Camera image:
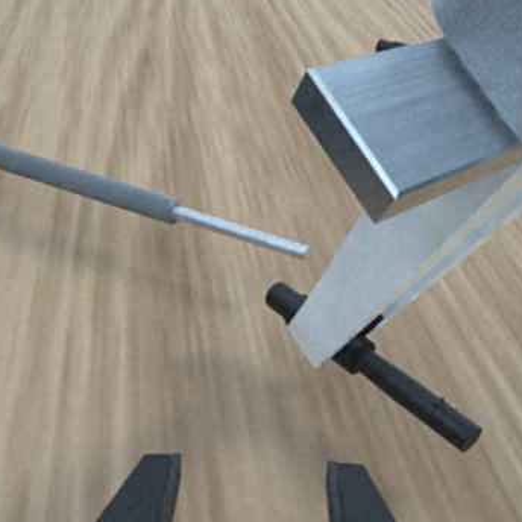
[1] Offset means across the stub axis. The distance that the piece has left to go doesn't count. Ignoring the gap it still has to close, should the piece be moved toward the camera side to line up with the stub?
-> No

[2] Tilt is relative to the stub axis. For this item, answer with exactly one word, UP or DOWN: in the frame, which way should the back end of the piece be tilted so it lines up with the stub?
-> UP

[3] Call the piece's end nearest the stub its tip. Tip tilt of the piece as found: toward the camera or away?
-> As found, the tip is tilted 18° away from the camera.

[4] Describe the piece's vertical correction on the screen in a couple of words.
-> Move it up
